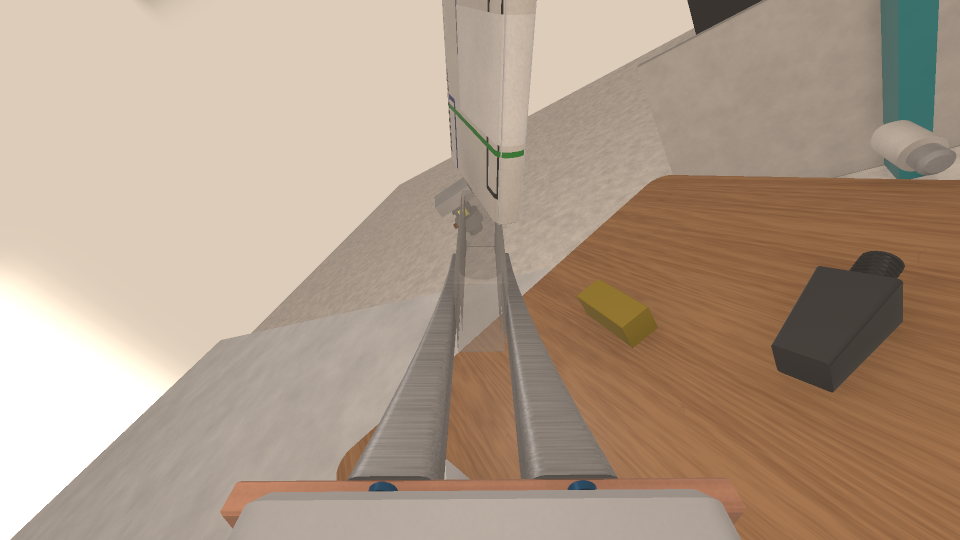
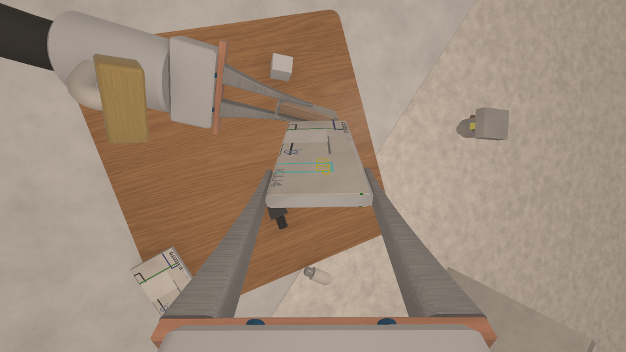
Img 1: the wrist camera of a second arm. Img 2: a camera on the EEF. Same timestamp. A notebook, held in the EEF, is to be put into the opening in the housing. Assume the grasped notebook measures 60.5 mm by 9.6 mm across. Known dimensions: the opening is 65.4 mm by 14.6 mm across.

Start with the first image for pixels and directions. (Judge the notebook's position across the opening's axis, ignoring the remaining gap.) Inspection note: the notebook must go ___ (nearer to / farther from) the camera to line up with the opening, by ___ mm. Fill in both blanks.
Nearer to, 11.4 mm
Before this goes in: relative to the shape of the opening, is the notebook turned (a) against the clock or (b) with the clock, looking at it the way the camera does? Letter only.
a
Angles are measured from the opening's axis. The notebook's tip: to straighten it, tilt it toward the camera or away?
Toward, by 3°.
